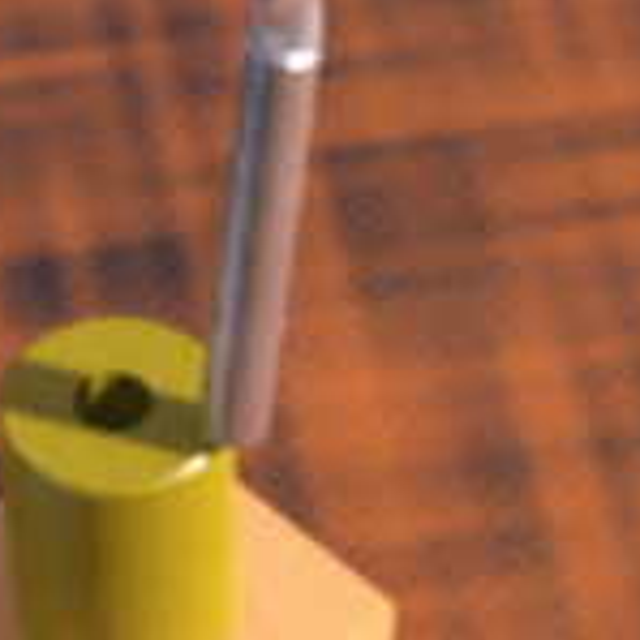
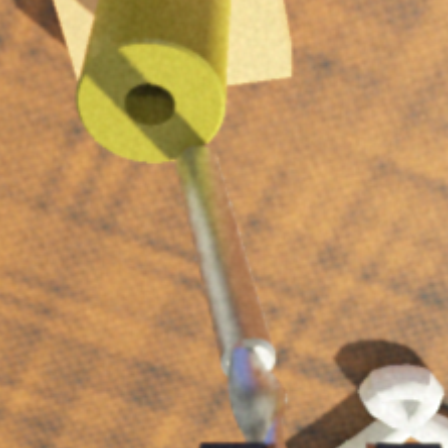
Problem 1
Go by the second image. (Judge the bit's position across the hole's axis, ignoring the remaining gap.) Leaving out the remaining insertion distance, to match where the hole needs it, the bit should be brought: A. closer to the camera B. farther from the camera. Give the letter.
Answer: A
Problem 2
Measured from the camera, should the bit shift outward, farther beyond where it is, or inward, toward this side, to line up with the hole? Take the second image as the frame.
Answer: Inward
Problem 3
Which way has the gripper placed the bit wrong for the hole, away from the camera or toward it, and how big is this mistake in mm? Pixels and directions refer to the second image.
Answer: Away from the camera, 6.7 mm.
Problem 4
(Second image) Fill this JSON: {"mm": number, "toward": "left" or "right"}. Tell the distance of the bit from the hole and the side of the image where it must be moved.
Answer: {"mm": 5.8, "toward": "left"}
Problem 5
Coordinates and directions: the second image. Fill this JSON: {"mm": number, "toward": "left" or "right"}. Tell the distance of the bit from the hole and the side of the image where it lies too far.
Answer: {"mm": 5.8, "toward": "right"}
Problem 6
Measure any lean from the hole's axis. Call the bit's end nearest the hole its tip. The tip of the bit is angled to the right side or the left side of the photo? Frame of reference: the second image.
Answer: It is angled to the left side.
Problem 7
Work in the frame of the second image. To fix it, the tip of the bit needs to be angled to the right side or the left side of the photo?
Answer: It needs to be angled to the right side.
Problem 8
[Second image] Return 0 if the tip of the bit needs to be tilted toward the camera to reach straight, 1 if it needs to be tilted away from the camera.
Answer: 0
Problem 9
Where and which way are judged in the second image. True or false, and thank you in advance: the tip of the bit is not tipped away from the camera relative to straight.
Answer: False
